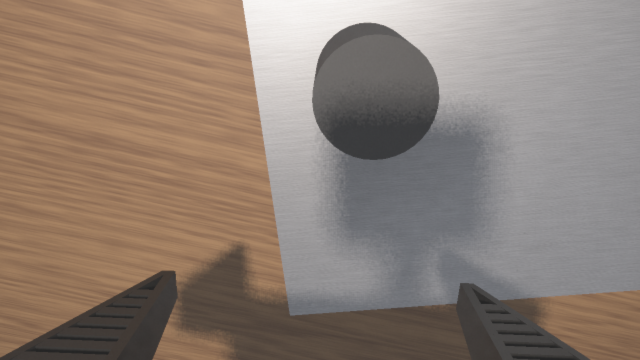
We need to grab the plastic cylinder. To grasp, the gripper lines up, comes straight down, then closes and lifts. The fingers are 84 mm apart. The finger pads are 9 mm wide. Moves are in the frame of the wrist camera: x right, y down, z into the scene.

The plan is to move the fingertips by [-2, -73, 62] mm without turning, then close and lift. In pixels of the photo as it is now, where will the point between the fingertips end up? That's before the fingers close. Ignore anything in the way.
[313, 83]

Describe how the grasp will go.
A finger hits the plastic cylinder on the way in.

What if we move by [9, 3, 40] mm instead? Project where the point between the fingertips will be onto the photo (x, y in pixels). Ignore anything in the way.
[340, 275]

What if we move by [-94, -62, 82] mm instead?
[115, 116]

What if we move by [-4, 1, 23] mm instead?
[304, 279]

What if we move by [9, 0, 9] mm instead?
[347, 283]
